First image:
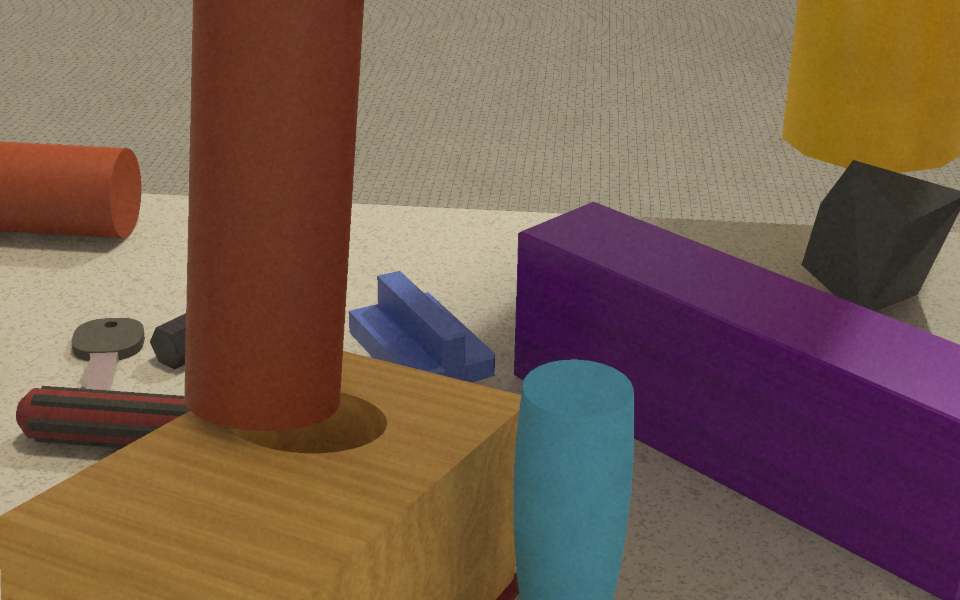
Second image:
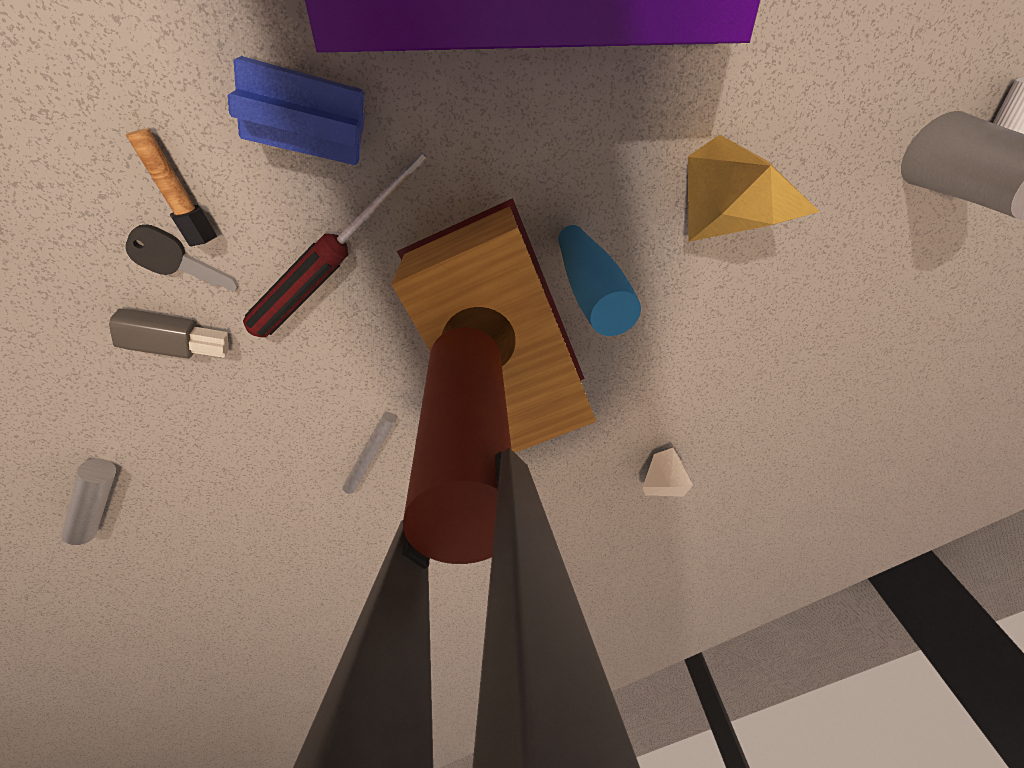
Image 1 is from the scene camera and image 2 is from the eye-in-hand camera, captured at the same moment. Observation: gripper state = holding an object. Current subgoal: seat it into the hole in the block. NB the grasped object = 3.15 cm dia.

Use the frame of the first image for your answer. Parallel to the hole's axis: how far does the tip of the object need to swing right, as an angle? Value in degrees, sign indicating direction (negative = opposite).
0.0
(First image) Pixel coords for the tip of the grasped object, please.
(262, 399)
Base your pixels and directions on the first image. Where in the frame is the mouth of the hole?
(307, 418)
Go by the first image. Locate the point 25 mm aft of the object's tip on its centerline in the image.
(267, 283)
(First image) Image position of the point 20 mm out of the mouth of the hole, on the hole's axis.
(311, 327)
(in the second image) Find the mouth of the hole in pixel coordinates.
(478, 341)
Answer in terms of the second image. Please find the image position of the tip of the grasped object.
(465, 359)
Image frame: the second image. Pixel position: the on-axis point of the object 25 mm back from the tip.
(464, 388)
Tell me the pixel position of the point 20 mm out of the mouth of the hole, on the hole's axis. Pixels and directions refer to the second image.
(479, 362)
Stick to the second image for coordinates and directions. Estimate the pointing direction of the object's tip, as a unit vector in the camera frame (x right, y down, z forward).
[-0.08, -0.50, 0.86]
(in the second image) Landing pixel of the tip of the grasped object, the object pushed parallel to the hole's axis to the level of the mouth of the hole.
(465, 355)
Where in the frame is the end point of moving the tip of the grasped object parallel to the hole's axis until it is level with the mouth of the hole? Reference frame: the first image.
(262, 415)
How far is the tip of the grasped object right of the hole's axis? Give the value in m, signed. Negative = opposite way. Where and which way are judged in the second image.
-0.0059
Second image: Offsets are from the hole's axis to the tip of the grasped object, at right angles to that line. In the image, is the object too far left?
Yes
